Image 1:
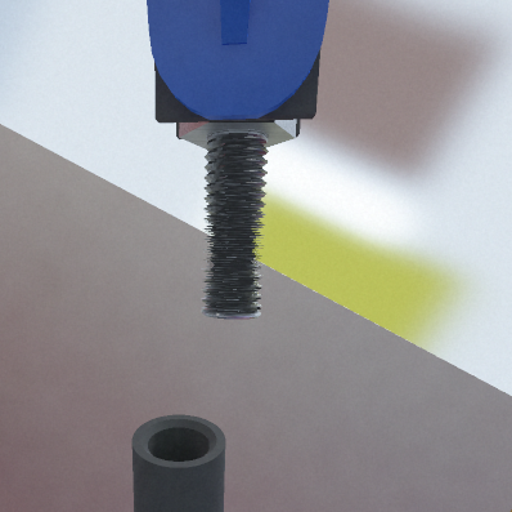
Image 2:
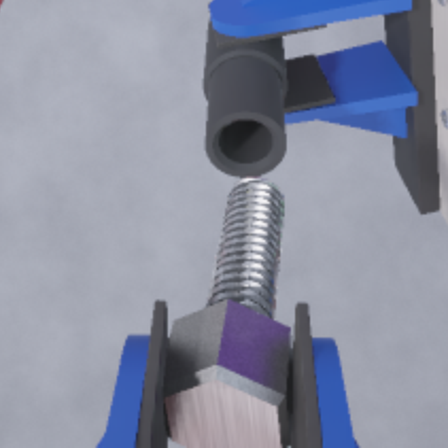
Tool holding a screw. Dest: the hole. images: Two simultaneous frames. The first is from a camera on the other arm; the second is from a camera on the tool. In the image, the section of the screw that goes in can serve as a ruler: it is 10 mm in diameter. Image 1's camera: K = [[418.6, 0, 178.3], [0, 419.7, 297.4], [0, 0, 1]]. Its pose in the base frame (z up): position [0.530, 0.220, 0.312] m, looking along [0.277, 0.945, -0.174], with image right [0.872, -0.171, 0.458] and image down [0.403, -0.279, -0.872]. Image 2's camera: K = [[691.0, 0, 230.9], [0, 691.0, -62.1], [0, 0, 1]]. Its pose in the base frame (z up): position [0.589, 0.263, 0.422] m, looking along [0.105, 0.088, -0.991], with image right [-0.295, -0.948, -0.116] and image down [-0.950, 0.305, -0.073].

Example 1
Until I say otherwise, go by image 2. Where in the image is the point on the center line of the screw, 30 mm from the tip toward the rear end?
(232, 364)
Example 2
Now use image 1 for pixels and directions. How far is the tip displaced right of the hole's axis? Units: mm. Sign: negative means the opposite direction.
+9
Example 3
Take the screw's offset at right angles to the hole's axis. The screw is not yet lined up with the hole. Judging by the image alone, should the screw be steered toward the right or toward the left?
Toward the left
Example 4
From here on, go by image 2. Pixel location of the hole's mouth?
(245, 145)
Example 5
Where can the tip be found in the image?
(256, 198)
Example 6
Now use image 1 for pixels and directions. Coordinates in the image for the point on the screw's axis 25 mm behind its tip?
(236, 155)
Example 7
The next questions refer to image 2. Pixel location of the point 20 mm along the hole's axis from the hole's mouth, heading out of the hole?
(246, 218)
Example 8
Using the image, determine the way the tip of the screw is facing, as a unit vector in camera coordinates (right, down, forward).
[0.14, -0.38, 0.91]
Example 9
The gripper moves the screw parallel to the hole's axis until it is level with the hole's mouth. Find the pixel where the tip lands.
(254, 110)
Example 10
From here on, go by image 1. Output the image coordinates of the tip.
(230, 314)
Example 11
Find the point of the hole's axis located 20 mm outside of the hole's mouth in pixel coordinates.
(178, 334)
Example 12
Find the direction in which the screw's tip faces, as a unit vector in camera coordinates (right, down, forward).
[-0.02, 0.99, 0.11]
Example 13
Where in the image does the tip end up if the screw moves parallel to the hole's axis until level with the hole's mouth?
(226, 447)
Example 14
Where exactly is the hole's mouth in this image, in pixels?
(178, 438)
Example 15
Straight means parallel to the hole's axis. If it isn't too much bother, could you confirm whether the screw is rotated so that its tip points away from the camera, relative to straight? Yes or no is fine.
No
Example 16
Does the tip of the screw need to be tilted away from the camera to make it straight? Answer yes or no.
yes
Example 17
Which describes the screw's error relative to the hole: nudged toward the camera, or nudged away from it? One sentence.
It's nudged toward the camera.
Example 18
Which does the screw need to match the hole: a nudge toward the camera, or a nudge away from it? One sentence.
It needs a nudge away from the camera.
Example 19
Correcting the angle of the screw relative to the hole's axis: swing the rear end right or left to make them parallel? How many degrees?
Left, 1°
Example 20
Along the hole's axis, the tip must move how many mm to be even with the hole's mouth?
24 mm
